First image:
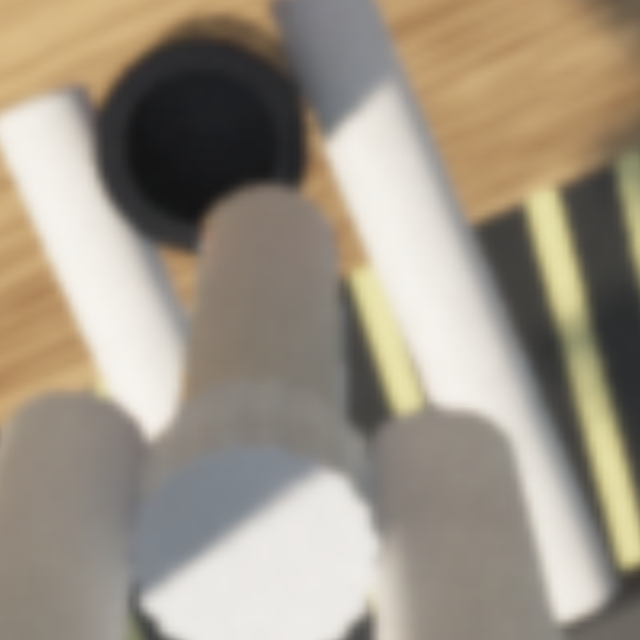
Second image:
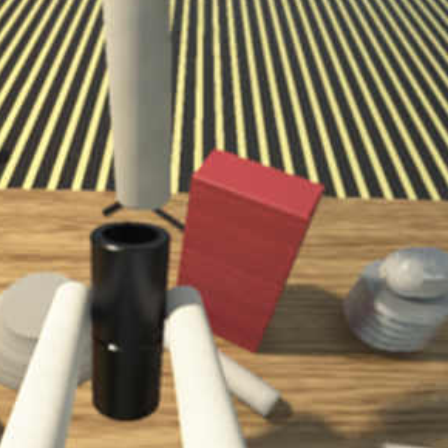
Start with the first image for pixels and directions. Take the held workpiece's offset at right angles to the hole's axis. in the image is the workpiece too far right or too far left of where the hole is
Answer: too far right
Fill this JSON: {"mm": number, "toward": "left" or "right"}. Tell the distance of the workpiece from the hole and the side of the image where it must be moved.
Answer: {"mm": 6, "toward": "left"}
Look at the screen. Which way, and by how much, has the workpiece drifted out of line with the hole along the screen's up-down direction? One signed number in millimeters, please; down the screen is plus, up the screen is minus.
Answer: +7 mm
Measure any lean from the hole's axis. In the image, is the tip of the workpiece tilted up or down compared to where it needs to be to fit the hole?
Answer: up
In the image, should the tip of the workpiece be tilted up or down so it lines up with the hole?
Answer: down
